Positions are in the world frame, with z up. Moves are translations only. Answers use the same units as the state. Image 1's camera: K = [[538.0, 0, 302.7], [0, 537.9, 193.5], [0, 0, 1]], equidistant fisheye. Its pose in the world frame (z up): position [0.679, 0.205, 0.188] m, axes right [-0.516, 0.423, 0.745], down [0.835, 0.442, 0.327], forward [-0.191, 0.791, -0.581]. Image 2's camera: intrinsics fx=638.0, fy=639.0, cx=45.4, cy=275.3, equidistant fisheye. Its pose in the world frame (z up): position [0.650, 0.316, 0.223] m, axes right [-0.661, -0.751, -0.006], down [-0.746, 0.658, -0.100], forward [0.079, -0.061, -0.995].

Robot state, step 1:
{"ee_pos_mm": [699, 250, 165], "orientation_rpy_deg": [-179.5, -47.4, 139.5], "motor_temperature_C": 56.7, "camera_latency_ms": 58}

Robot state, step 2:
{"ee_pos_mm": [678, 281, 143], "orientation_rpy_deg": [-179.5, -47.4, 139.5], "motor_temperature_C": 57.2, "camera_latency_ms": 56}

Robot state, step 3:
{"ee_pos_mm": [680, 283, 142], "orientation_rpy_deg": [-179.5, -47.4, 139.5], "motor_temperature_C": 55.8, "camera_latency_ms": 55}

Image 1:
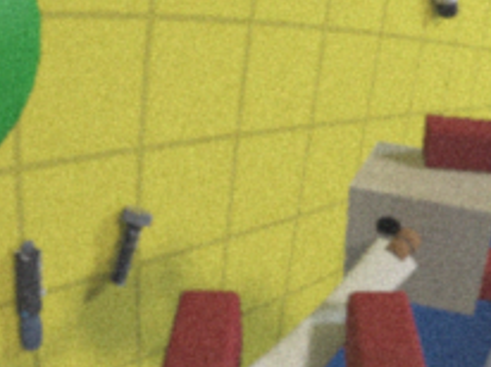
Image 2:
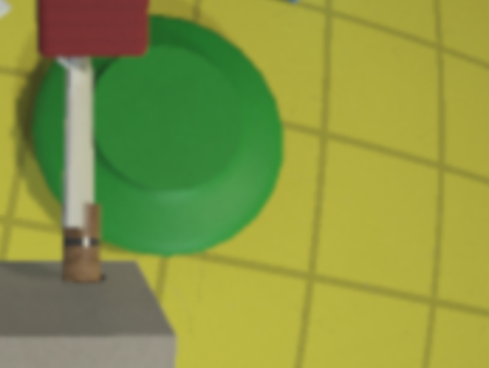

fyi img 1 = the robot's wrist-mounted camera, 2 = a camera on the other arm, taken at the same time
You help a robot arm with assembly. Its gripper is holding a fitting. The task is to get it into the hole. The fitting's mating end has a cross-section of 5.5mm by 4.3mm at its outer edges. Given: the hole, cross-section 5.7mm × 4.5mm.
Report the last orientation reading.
[-179.5, -47.4, 139.5]
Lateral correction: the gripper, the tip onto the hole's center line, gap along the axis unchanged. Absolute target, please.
[681, 281, 137]
